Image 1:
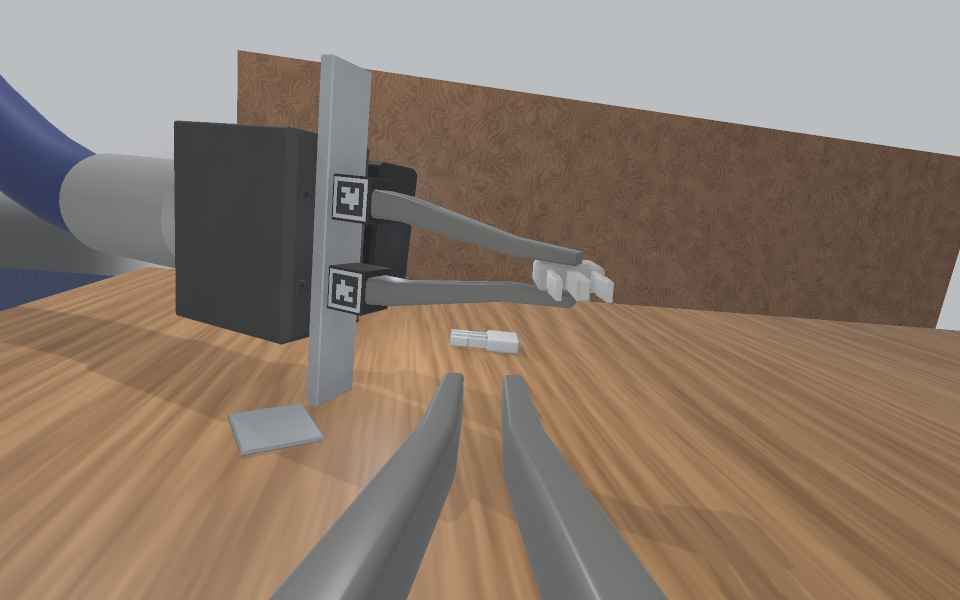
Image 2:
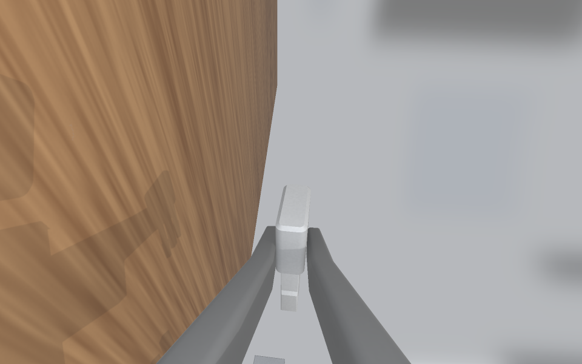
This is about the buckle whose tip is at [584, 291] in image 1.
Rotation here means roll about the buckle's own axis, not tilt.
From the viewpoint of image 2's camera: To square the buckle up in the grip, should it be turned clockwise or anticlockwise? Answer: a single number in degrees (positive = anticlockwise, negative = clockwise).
4

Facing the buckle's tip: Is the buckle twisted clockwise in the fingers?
no

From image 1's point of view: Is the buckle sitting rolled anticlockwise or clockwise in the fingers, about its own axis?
anticlockwise

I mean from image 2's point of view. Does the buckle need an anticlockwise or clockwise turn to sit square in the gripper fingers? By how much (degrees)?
4° anticlockwise
